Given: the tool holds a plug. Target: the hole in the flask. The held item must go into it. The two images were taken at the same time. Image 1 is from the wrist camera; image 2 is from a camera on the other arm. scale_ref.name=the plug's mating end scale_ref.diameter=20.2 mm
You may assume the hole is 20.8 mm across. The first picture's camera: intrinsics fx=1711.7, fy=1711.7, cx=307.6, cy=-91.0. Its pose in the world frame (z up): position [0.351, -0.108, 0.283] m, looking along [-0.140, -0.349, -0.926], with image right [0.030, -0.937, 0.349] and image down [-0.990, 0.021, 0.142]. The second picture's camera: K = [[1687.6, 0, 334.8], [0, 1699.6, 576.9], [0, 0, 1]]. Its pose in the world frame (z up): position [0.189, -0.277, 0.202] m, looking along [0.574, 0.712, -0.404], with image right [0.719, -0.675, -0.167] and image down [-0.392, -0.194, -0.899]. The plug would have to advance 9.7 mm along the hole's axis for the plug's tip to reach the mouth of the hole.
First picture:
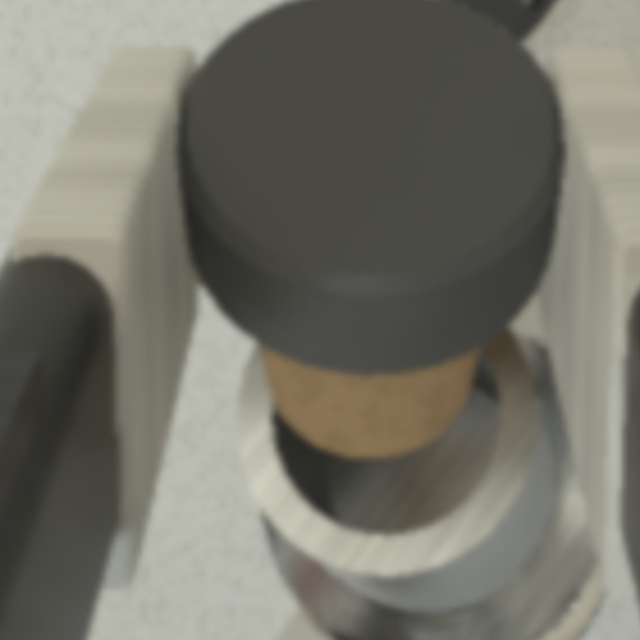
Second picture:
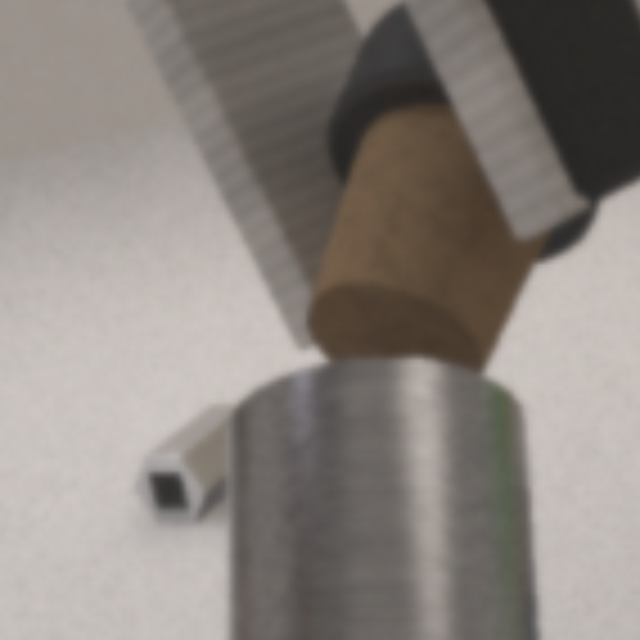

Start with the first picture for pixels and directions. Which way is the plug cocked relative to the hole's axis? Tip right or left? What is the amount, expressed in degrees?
left, 8°
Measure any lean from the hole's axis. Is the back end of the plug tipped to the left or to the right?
right
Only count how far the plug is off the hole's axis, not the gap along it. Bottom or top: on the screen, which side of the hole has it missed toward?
top
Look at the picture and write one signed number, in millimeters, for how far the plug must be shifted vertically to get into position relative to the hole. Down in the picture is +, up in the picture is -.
+2.4 mm
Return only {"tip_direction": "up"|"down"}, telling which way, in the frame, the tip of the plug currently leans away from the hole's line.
{"tip_direction": "down"}
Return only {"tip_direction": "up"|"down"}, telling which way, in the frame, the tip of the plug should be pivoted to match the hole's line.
{"tip_direction": "up"}
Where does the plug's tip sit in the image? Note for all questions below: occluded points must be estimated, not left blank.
(368, 362)
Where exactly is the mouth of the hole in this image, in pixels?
(384, 413)
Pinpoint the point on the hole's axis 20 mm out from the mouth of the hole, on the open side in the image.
(351, 363)
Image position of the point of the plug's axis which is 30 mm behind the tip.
(369, 141)
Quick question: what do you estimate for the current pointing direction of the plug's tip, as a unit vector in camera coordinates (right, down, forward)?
[0.02, 0.72, 0.70]
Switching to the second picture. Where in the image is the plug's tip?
(394, 345)
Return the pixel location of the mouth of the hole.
(377, 431)
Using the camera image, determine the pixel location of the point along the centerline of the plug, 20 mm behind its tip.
(456, 185)
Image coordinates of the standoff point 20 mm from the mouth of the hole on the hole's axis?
(372, 242)
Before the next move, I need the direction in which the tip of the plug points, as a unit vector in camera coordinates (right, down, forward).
[-0.32, 0.85, -0.42]
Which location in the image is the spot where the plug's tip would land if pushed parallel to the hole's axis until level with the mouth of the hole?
(397, 438)
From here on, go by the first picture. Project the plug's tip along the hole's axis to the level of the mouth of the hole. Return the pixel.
(383, 386)
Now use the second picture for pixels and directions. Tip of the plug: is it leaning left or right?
Left.
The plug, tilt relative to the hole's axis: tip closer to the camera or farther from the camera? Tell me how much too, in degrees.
closer, 6°
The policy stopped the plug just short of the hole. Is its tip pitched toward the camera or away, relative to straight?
Its tip is pitched toward the camera.
